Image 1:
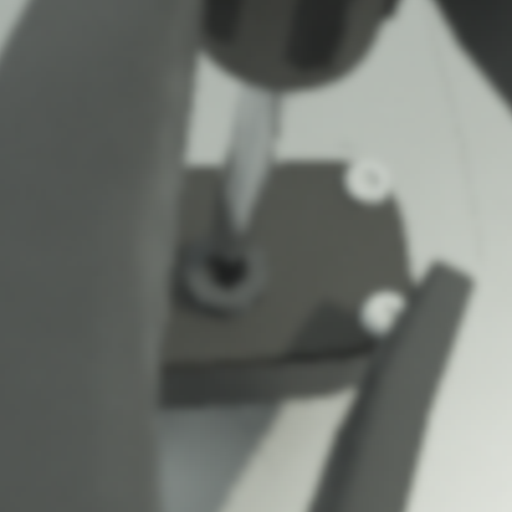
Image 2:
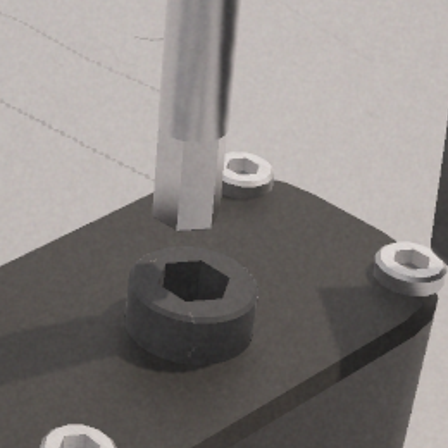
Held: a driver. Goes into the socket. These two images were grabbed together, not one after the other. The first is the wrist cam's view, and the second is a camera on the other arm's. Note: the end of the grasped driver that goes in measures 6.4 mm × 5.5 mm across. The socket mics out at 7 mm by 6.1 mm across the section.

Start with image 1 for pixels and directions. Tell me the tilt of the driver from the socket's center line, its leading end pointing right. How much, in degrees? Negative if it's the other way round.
1.1
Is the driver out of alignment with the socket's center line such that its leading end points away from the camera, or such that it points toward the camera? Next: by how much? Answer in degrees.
Toward, 2.3 deg
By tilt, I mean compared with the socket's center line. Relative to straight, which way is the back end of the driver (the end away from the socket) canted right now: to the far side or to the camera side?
Far side
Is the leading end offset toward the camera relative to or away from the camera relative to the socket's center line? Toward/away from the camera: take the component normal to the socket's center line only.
Away
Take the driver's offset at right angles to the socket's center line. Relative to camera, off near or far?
Far
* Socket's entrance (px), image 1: (226, 268)
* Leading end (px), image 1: (229, 241)
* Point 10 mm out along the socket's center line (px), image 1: (233, 245)
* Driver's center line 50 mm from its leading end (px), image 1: (268, 72)
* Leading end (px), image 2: (185, 216)
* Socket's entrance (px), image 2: (193, 280)
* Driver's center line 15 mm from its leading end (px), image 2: (197, 76)
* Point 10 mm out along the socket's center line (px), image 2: (205, 194)
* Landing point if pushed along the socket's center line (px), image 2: (178, 271)
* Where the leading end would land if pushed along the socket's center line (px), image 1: (225, 256)
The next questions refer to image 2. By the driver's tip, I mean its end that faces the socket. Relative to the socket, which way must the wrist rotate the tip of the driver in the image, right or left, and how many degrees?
Left, 2.1 degrees
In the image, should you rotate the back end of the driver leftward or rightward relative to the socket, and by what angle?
Rightward, 2.1°
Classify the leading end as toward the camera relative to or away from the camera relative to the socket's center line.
Away
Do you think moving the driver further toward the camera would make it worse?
No
